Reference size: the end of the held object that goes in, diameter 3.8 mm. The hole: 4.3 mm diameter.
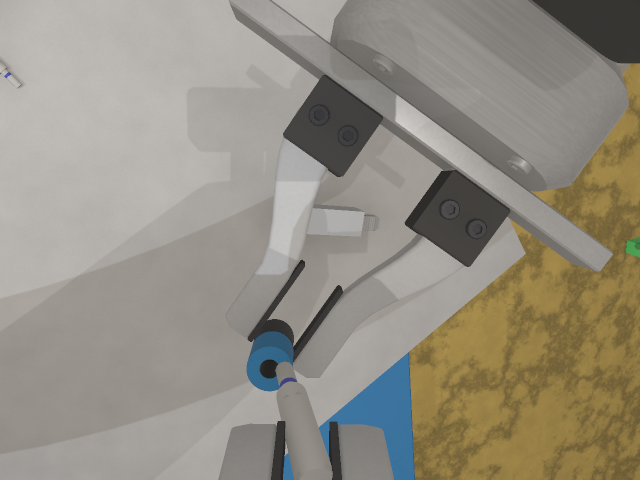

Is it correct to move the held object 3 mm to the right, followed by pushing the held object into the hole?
No. That move goes the wrong way. Swing the held object's tail end 10° to the left and 7° toward the viewer, pivoting on its tip. Shift the held object 3 mm to the left. Then guide it straight in.
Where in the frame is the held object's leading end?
(284, 369)
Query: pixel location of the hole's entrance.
(269, 369)
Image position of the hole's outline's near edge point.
(270, 359)
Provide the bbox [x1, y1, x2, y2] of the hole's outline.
[259, 359, 279, 378]
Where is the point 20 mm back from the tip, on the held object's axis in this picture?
(299, 423)
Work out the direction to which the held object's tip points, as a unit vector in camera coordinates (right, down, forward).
[-0.20, -0.24, 0.95]
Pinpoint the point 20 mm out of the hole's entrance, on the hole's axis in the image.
(262, 409)
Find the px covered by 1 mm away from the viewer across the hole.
4.5
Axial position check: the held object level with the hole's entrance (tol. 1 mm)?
yes
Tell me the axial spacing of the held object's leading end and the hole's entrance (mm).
0
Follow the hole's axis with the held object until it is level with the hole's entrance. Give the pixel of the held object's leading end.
(284, 368)
